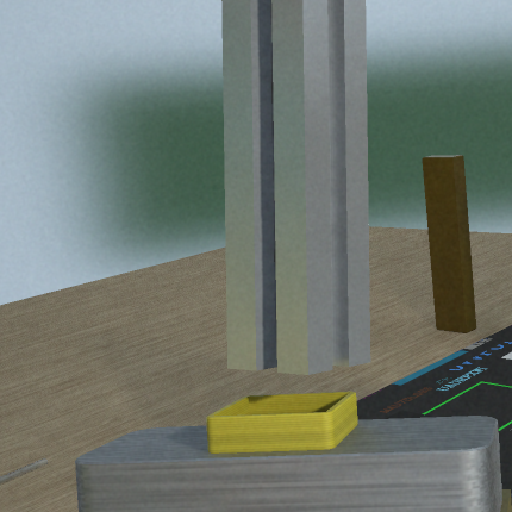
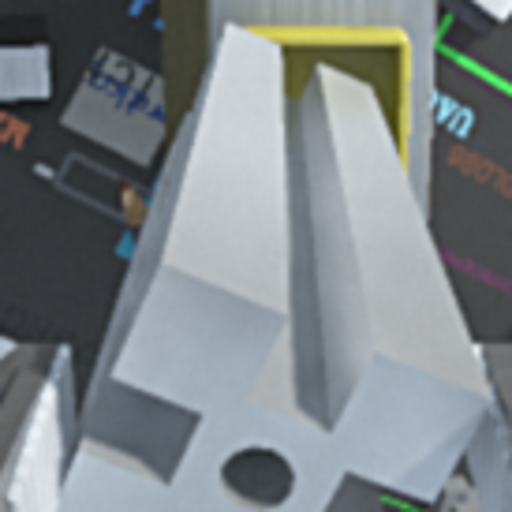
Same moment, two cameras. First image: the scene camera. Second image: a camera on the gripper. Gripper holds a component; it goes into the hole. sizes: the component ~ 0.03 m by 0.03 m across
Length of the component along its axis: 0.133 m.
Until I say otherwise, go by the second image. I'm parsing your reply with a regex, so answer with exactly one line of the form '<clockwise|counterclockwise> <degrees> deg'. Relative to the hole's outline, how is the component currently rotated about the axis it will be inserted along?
clockwise 24 deg
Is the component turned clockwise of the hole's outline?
Yes.
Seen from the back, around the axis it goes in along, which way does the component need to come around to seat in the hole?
Counterclockwise
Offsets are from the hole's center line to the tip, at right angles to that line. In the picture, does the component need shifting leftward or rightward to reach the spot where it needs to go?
It needs shifting rightward.
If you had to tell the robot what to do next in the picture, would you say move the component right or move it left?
I'd say move it right.
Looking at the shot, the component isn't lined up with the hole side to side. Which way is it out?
Left
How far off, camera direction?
3.1 mm too close to the camera.
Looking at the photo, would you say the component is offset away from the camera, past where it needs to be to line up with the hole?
No
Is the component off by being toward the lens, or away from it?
Toward the lens, 3.1 mm.
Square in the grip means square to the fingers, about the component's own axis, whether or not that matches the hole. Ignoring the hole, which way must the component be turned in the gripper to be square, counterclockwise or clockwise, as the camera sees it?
It must be turned counterclockwise in the gripper.
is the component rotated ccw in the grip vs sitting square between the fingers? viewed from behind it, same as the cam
no
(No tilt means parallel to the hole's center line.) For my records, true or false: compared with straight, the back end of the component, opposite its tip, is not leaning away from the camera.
True
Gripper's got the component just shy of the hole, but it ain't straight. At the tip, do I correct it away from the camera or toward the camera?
Toward
